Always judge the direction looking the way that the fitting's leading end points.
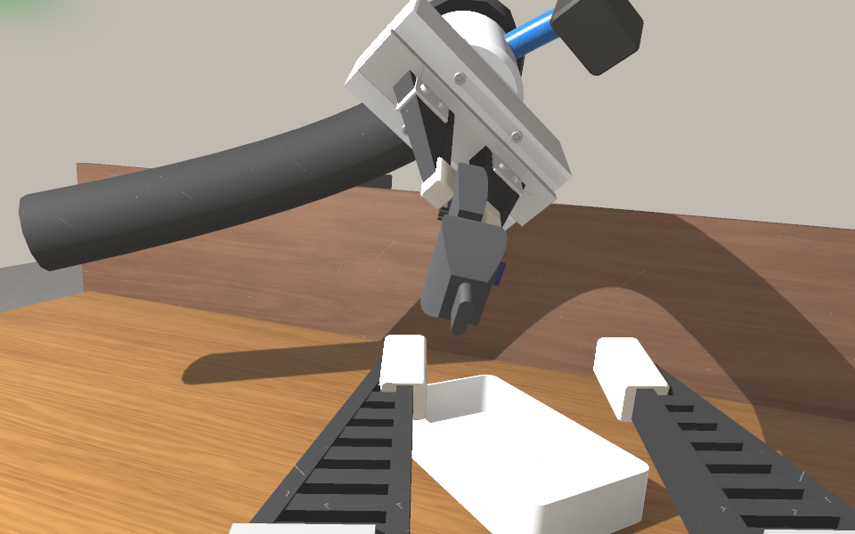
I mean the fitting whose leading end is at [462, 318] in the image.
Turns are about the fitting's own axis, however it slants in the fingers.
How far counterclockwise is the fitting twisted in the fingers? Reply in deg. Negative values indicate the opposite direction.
-32
